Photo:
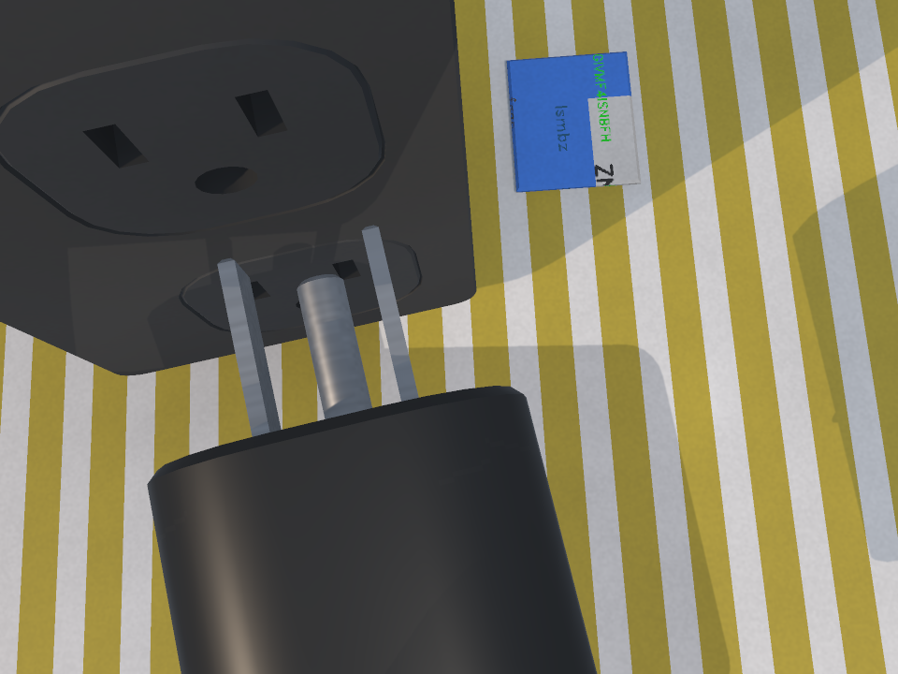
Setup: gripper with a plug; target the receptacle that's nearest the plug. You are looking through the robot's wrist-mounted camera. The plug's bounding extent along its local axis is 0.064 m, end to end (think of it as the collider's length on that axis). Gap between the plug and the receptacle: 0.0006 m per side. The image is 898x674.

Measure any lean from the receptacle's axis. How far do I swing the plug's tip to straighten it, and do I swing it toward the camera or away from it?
3°, away from the camera
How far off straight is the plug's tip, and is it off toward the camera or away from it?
3°, toward the camera
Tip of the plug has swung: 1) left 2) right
1
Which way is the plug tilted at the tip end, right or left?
Left
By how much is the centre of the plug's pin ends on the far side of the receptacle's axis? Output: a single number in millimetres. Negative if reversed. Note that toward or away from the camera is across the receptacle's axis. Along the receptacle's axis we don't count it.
5.2
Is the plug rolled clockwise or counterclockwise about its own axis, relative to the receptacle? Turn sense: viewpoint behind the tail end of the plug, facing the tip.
clockwise
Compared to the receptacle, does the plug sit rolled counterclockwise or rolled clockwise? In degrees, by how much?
3 degrees clockwise
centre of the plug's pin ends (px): [310, 265]
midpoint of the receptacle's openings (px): [208, 155]
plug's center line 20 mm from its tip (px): [356, 472]
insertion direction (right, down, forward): [-0.21, -0.95, 0.23]
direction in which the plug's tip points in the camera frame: [-0.23, -0.96, 0.17]
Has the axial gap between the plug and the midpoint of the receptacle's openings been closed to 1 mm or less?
no
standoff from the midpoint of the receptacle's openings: 10.1 mm
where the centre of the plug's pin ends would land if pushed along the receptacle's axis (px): [292, 168]
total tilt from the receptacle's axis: 3 degrees
